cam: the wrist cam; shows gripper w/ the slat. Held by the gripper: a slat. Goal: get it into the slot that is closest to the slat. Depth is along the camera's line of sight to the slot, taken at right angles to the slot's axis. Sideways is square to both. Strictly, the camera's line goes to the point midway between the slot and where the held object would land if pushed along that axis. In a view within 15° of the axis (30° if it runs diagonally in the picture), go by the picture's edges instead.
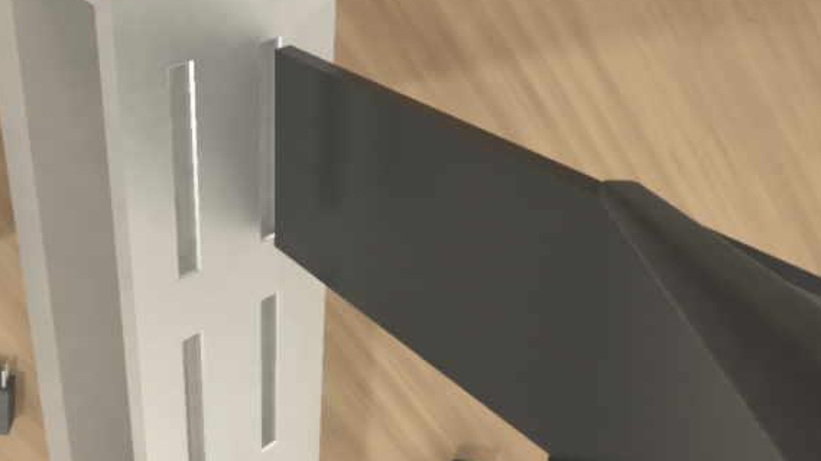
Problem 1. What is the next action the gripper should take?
It's lined up and straight, so slide it straight in.

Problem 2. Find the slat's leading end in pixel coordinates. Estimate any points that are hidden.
(281, 149)

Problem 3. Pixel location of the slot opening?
(270, 144)

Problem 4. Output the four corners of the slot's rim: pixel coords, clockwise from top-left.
(262, 43), (279, 38), (278, 233), (262, 240)

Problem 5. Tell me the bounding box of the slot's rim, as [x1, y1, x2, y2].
[262, 38, 279, 240]

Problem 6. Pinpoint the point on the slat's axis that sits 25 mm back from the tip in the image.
(386, 213)

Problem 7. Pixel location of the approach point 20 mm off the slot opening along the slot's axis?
(349, 192)

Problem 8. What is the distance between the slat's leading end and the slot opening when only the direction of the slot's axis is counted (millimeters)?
2.7

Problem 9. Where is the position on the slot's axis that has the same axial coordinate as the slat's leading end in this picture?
(280, 150)

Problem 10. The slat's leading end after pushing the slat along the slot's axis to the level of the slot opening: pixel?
(271, 143)

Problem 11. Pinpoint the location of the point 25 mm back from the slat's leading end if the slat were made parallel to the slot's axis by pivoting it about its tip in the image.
(386, 213)
